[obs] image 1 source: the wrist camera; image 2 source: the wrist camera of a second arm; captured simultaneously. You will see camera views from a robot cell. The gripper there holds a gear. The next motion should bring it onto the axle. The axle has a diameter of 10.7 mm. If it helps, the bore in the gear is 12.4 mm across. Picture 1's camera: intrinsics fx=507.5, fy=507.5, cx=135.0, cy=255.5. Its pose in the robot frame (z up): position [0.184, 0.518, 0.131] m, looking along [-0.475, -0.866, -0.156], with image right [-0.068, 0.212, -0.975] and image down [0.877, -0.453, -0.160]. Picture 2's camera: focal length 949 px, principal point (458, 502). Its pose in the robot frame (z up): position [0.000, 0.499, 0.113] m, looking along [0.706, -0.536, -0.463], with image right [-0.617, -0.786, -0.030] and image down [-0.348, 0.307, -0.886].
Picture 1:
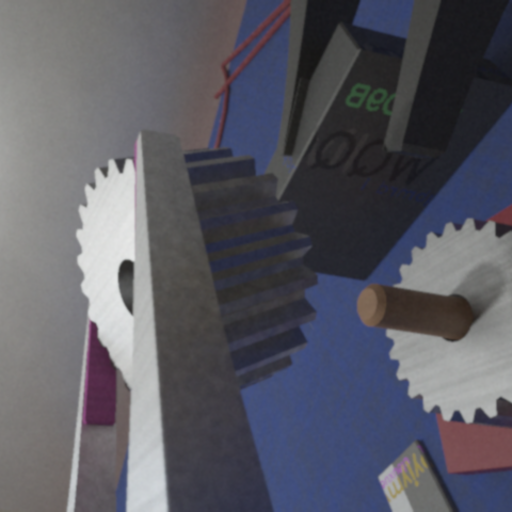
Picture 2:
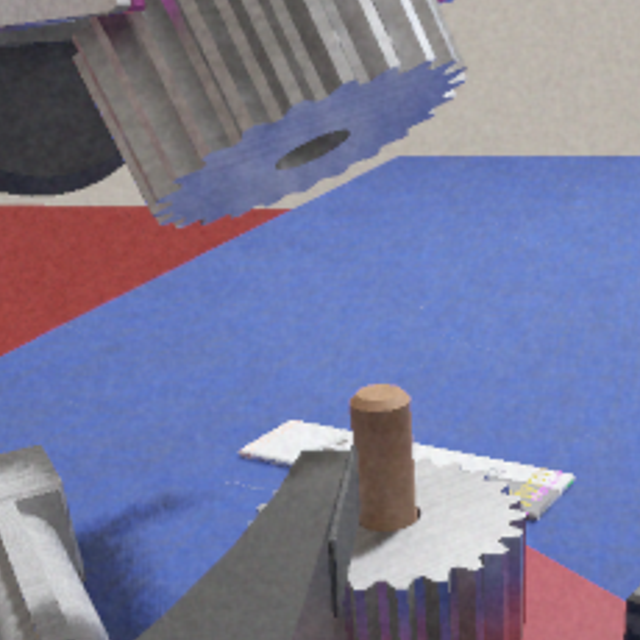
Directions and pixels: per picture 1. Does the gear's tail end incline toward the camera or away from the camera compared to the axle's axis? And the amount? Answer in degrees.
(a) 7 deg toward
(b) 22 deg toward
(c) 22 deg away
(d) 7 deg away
b

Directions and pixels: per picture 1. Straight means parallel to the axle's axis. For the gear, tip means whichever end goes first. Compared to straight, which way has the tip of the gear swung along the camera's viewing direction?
Away from the camera

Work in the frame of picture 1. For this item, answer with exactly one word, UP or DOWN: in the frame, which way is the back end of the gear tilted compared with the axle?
DOWN

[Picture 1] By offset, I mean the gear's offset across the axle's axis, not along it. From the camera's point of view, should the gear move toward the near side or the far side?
Toward the far side.

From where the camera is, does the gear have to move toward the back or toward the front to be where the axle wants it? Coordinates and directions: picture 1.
back

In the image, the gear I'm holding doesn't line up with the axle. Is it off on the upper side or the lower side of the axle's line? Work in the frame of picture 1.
upper
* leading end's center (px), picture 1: (223, 264)
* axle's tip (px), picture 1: (366, 304)
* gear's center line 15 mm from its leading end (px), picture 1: (167, 279)
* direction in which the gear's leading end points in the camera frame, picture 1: [0.85, -0.20, 0.48]
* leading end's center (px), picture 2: (312, 150)
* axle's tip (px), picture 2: (379, 392)
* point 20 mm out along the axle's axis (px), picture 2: (370, 277)
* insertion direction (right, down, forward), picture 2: [0.03, 0.89, 0.46]
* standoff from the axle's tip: 40.6 mm
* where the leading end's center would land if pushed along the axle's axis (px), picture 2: (337, 403)
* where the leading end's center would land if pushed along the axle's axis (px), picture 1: (388, 292)
